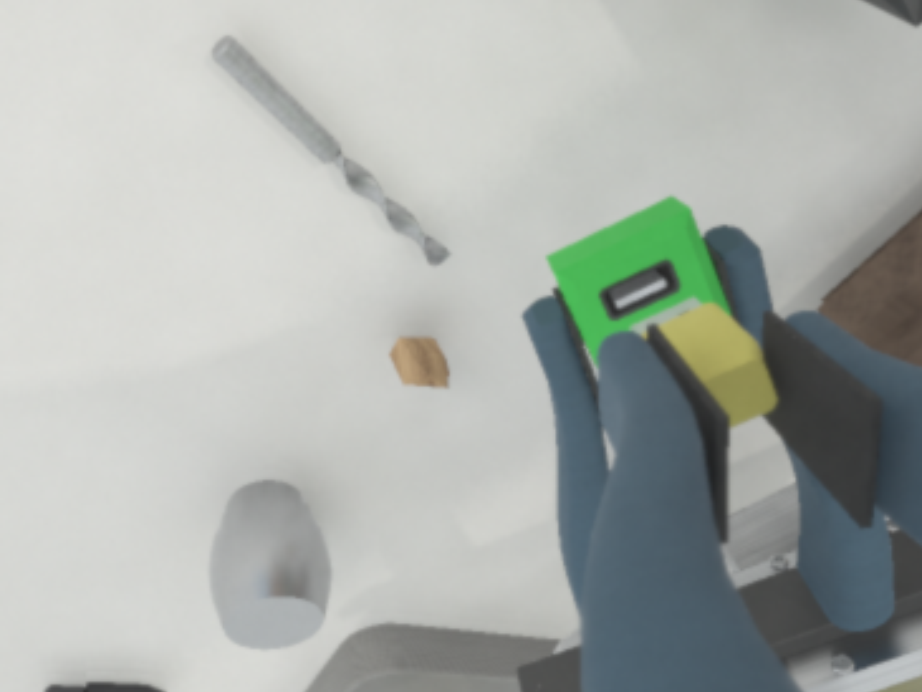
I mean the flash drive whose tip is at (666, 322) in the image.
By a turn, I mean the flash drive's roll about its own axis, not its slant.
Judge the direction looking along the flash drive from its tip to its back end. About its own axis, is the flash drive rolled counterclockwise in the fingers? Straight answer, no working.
No

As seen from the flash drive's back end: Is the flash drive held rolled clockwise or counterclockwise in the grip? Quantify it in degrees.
20° counterclockwise

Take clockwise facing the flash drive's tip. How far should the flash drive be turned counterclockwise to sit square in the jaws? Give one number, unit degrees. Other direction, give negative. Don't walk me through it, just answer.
+20

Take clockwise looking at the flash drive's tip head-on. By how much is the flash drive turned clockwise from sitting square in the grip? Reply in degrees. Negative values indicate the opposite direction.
+20
